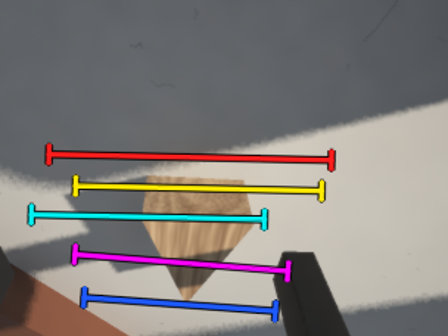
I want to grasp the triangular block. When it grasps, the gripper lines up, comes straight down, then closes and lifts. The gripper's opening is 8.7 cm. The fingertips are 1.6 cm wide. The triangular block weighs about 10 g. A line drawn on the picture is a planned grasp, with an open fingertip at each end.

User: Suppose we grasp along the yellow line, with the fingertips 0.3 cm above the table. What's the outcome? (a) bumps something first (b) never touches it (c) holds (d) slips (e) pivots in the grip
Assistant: c
